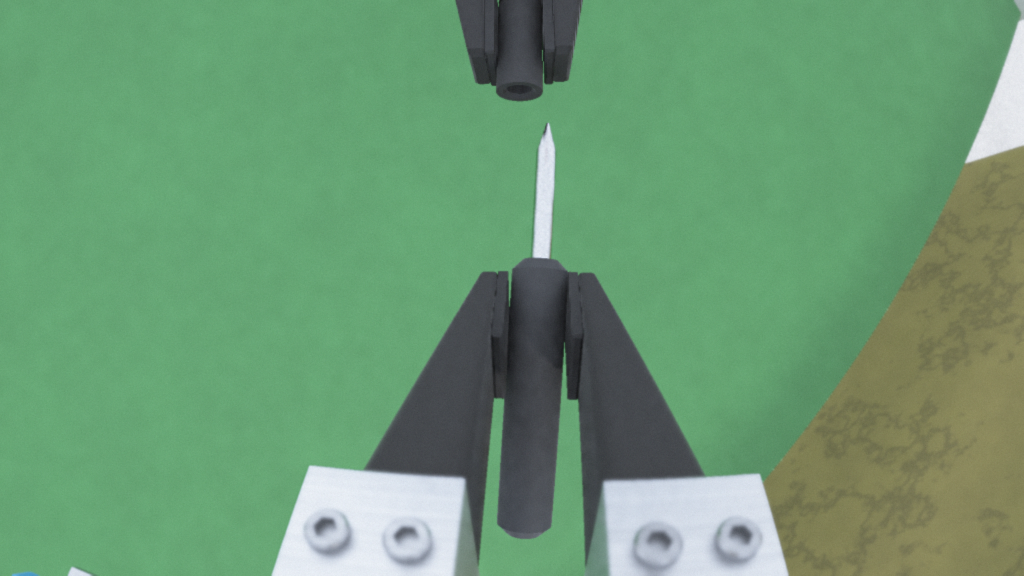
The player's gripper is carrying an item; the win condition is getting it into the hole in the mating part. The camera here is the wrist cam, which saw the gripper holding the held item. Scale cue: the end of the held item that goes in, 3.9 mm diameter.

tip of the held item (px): (547, 123)
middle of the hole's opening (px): (519, 91)
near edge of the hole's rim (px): (519, 86)
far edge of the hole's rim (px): (519, 97)
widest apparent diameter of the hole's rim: 25 px
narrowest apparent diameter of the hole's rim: 10 px
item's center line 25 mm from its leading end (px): (541, 250)
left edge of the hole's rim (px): (506, 91)
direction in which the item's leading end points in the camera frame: [0.06, -1.00, 0.08]
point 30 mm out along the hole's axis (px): (517, 246)
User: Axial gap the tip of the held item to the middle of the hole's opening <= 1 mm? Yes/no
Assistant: no
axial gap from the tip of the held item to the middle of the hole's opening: 5 mm
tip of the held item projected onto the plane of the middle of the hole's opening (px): (547, 100)
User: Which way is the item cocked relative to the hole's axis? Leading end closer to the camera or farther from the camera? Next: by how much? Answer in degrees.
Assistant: 0.3 degrees farther
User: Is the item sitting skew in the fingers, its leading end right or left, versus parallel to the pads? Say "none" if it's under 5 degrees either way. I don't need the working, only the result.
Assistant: none
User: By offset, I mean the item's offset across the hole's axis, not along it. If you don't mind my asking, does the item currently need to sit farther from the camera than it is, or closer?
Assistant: closer
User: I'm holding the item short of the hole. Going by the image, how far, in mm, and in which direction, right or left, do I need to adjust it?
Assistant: 5 mm, left
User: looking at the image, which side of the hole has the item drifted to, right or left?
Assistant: right
